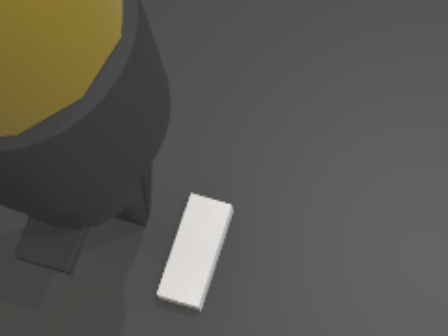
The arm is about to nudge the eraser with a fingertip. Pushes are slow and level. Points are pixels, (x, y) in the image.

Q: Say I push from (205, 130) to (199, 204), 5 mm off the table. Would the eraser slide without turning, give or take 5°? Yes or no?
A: Yes
